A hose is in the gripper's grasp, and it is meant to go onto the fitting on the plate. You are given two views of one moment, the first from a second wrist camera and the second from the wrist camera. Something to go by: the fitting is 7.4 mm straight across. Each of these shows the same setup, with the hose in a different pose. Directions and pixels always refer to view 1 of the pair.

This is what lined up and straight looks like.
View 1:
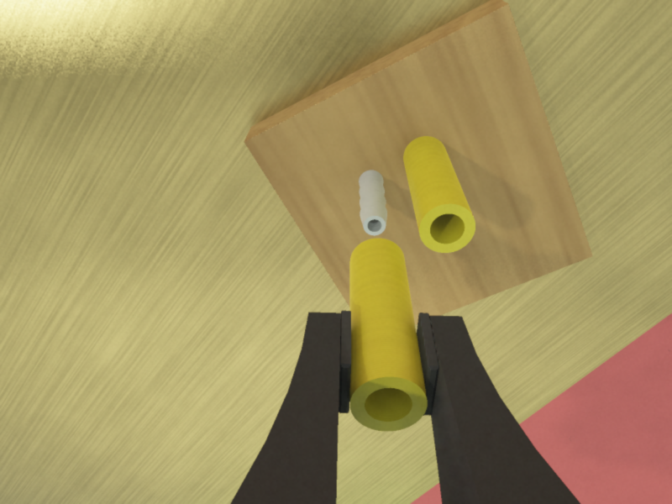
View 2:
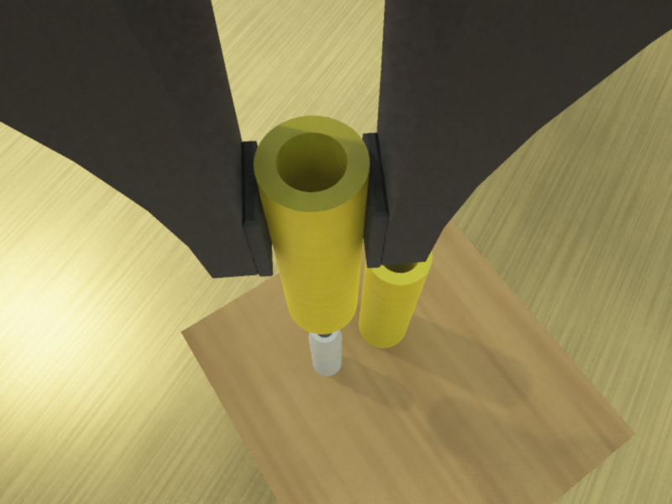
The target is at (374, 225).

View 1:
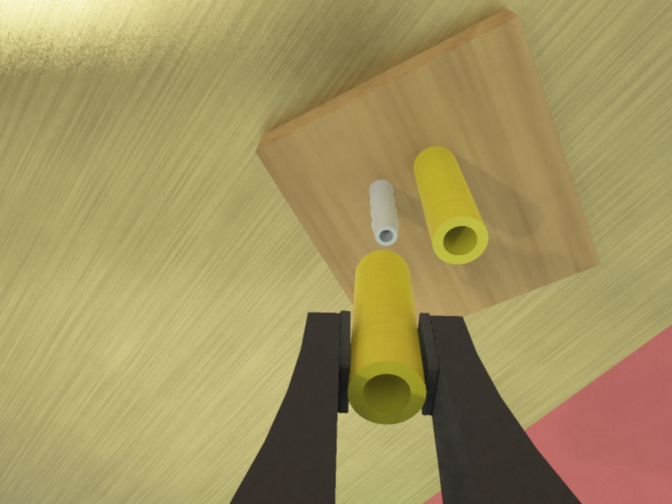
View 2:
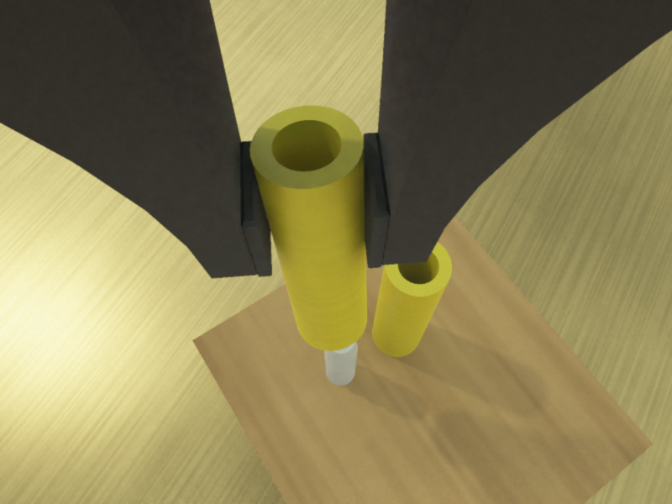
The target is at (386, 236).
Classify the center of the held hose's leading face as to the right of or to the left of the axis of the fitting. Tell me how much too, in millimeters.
1.9 mm left

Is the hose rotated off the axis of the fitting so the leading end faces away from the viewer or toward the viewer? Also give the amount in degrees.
8° away

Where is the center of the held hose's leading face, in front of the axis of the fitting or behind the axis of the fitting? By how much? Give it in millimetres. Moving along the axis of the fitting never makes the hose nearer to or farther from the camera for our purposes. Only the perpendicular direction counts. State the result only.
0.5 mm behind
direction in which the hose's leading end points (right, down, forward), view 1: [0.05, -0.40, 0.91]

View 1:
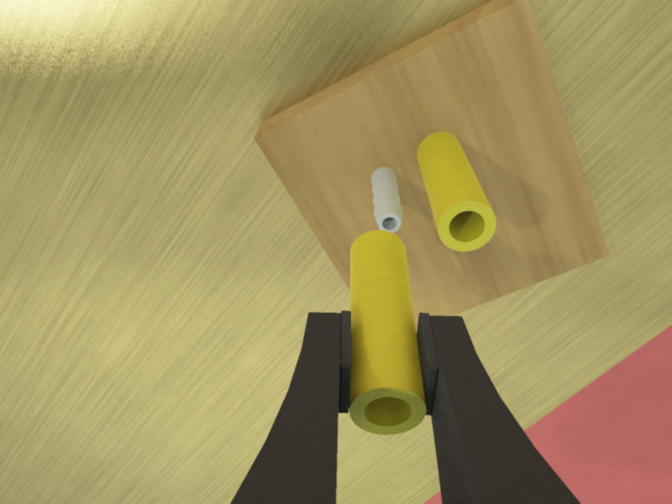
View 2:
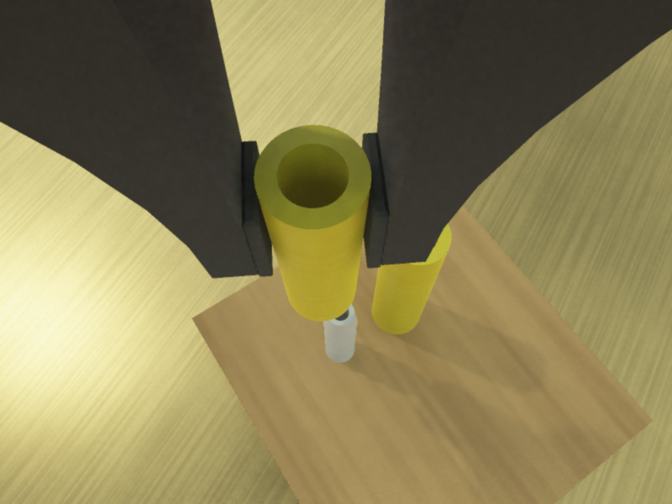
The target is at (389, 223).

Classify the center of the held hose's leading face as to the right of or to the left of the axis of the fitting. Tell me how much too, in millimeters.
3.5 mm left

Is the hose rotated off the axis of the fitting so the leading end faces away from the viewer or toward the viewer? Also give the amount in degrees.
5° toward

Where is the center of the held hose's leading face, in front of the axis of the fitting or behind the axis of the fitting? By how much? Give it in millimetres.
0.7 mm in front
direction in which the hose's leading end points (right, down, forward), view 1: [0.01, -0.60, 0.80]

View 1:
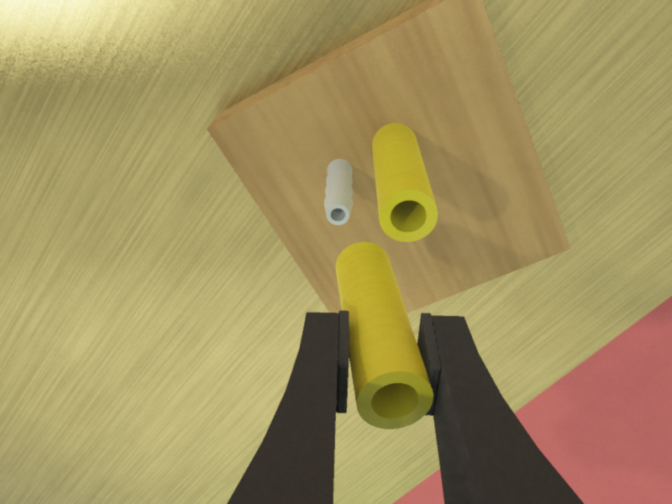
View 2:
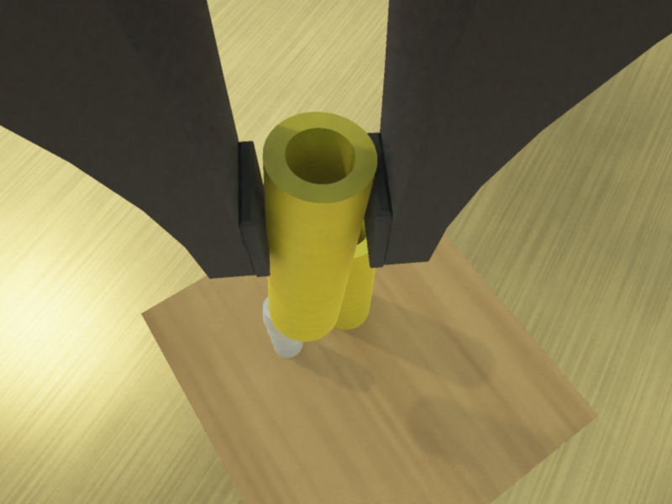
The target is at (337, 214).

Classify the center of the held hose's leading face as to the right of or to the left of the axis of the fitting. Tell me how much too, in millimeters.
6.0 mm right

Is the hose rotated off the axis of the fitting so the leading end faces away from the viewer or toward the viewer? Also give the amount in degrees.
3° away

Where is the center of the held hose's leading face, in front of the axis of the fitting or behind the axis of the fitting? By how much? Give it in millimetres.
6.1 mm behind
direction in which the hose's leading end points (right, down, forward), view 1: [-0.09, -0.48, 0.87]

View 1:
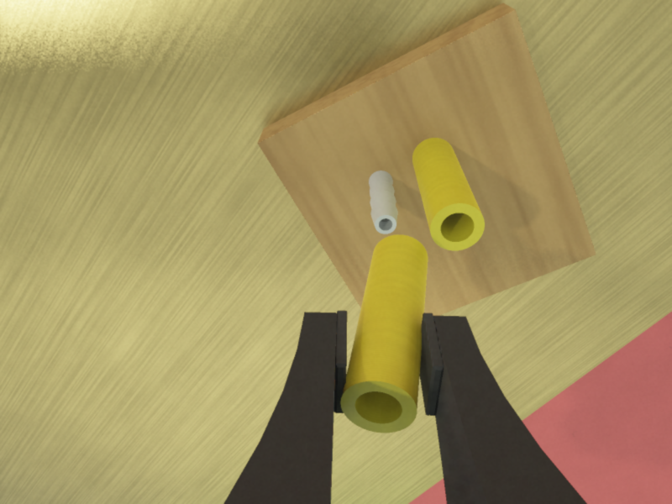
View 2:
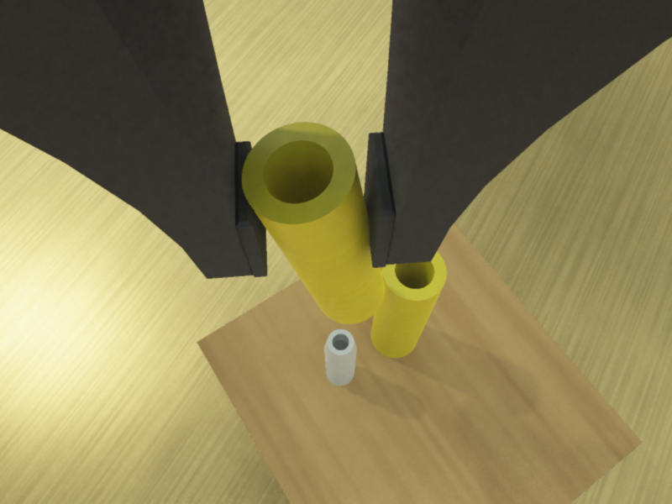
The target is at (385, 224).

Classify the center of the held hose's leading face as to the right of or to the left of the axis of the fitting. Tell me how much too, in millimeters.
2.6 mm right

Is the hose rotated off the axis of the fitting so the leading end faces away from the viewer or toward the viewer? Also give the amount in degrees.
1° toward

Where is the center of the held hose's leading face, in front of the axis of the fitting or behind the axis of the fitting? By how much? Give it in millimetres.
2.9 mm in front
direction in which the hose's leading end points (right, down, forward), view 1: [0.16, -0.56, 0.81]

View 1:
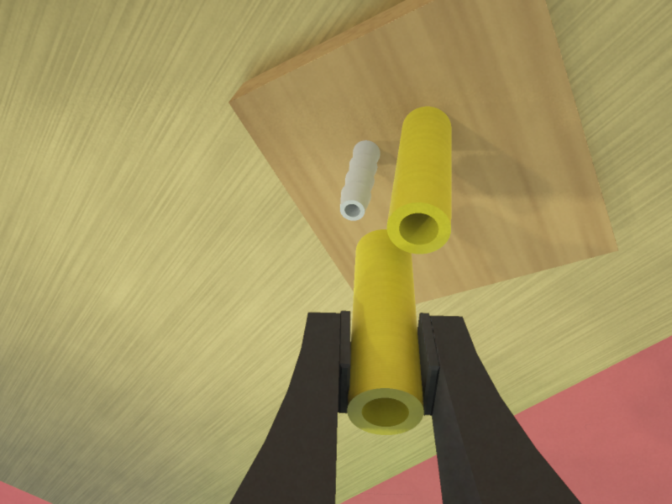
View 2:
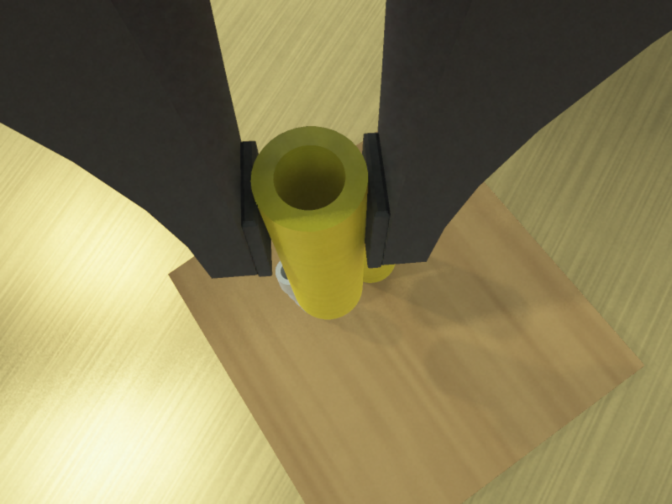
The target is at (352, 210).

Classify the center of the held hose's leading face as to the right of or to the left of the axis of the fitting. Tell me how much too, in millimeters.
8.9 mm right

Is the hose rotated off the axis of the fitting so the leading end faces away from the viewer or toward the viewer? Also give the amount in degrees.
2° away

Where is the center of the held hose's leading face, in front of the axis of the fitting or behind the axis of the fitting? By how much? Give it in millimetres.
4.8 mm behind
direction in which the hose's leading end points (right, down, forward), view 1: [0.05, -0.61, 0.79]
